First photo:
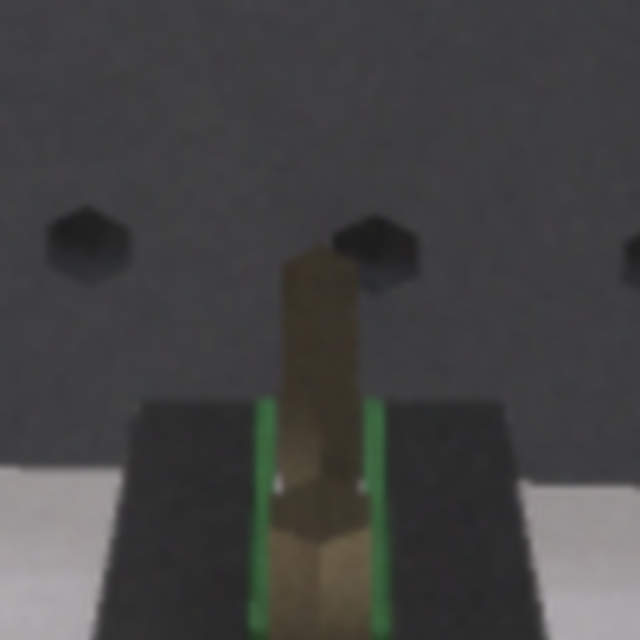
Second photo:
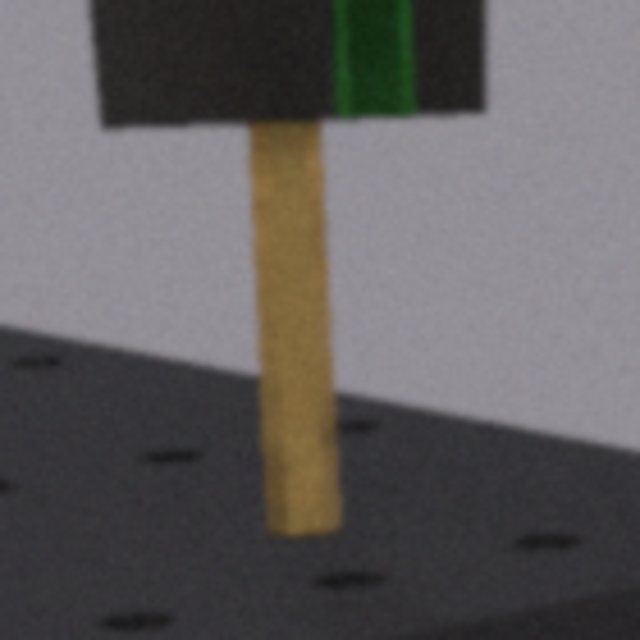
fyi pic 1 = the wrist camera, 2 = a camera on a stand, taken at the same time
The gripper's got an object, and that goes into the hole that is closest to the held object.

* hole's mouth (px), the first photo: (375, 255)
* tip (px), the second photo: (304, 534)
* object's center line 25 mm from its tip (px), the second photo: (286, 167)
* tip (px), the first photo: (319, 279)
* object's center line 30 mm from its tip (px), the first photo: (320, 577)
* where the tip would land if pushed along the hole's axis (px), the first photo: (323, 244)
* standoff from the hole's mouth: 3.6 mm
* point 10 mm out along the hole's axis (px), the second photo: (343, 436)
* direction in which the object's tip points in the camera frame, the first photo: [0.00, -0.36, 0.93]
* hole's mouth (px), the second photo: (349, 580)
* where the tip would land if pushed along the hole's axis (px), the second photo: (307, 586)
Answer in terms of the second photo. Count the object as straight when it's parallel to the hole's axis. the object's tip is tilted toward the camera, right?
yes
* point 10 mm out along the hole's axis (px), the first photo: (369, 354)
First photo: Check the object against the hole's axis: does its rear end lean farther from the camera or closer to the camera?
closer
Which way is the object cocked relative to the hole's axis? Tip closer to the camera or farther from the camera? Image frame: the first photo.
farther
